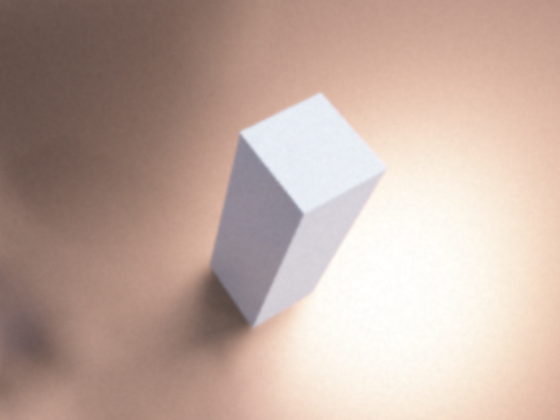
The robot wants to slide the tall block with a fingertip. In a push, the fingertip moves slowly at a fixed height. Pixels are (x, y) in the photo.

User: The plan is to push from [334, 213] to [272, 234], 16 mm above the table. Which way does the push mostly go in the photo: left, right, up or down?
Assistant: left

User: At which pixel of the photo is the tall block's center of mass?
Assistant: [282, 225]

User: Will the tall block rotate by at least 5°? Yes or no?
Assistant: Yes
